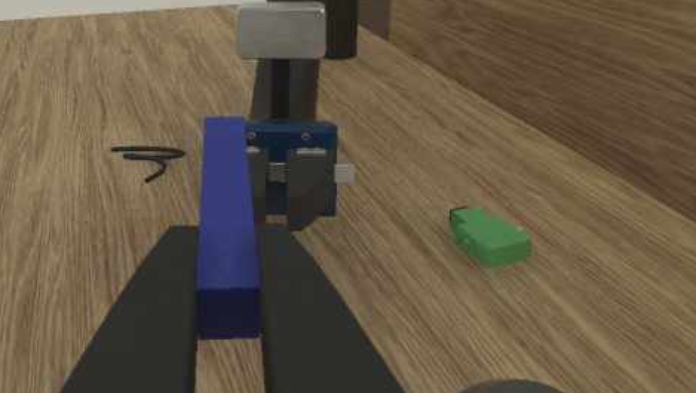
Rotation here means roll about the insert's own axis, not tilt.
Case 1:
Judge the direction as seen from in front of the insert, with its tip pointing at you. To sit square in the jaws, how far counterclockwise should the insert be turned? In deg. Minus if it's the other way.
0
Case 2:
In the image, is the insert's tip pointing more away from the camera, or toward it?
Away
